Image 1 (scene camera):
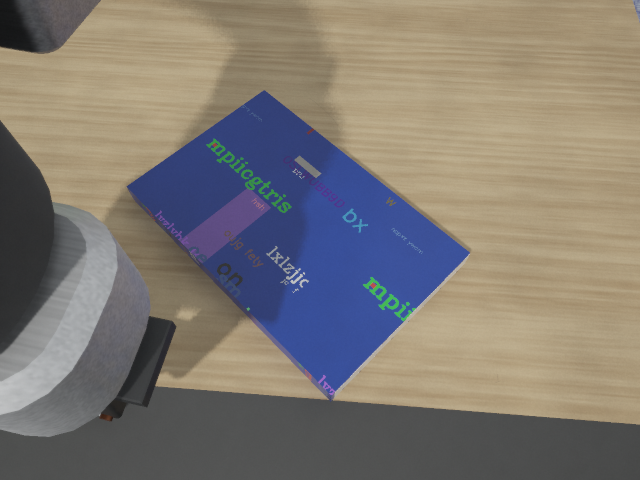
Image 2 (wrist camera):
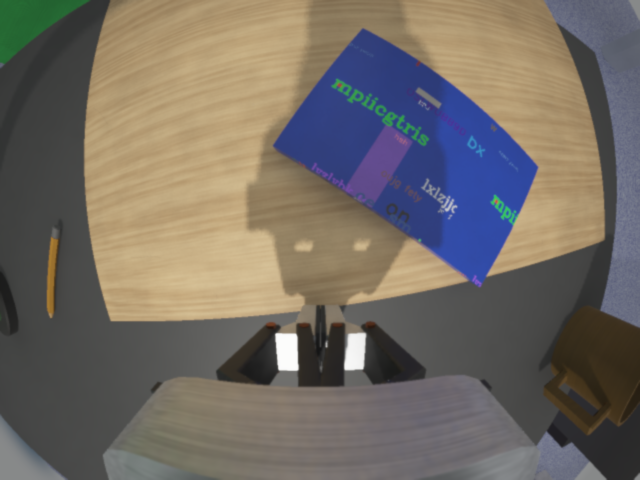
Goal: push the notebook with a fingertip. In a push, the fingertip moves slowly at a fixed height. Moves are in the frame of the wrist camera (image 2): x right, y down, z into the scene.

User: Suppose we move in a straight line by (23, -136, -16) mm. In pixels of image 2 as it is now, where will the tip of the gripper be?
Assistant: (360, 84)

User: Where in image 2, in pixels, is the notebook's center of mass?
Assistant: (428, 152)

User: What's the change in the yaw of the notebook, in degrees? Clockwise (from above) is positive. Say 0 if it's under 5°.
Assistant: 40

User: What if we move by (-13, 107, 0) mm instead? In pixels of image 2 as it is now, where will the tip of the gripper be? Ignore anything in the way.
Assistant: (303, 450)

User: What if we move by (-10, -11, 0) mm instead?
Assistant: (303, 302)
